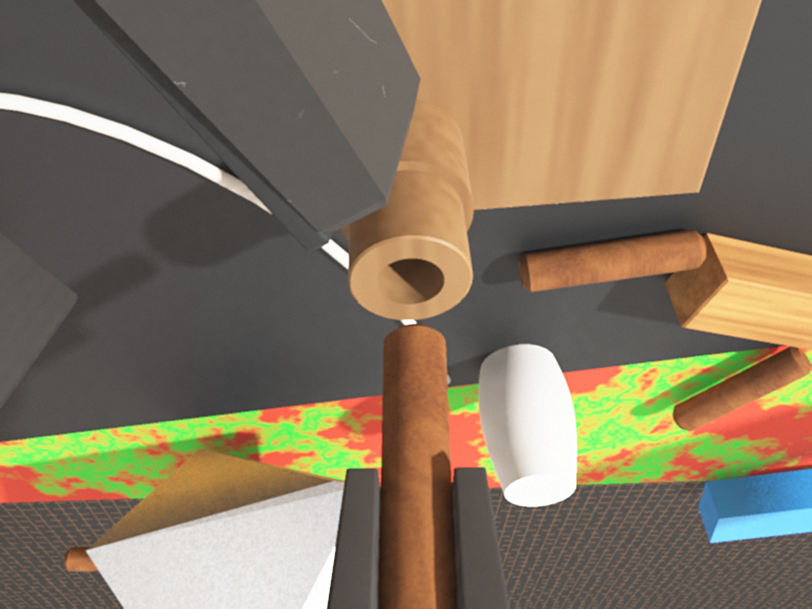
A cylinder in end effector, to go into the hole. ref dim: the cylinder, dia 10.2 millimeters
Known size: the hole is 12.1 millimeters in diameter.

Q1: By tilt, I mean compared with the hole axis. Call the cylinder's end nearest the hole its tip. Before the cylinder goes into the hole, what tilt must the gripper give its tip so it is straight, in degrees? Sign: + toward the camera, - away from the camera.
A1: -2.0°
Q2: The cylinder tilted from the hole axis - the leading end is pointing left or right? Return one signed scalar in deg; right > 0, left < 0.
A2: 2.6
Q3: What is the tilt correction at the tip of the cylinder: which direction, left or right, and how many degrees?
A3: Left, 2.6°
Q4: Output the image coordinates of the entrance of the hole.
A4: (410,282)
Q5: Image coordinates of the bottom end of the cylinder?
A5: (414,335)
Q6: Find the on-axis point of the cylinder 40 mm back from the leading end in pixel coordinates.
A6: (417,582)
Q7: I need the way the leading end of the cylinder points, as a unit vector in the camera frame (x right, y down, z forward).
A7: [0.00, -0.78, 0.62]
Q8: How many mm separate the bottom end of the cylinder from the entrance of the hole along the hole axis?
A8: 12 mm
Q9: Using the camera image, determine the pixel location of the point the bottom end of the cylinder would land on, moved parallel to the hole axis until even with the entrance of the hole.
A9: (410,282)
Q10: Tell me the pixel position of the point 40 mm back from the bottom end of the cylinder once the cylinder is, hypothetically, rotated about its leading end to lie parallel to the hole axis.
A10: (430,578)
